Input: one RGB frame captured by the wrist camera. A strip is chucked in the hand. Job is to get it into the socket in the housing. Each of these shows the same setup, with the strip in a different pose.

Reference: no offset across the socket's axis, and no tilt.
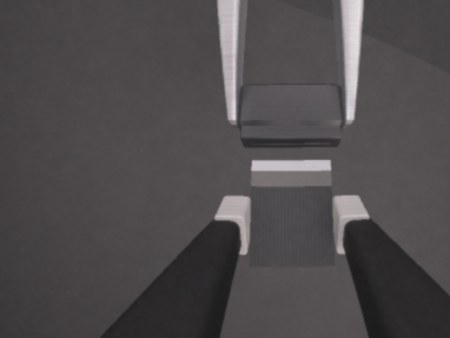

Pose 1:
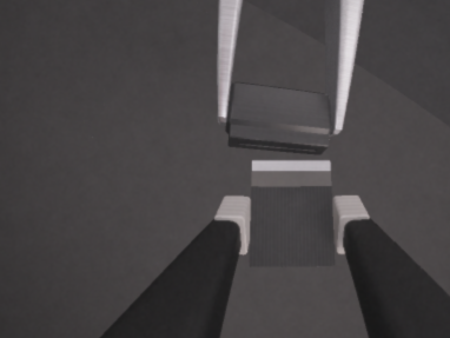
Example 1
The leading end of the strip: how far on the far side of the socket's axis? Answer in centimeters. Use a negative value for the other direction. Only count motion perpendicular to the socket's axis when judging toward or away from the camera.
+0.1

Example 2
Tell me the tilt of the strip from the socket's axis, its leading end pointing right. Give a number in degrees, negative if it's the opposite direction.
0

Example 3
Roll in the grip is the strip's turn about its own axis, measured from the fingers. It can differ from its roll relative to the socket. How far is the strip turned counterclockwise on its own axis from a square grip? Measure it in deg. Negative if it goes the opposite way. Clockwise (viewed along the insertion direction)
0

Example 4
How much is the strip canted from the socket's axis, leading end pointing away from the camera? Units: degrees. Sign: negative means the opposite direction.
+1
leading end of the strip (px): (291, 161)
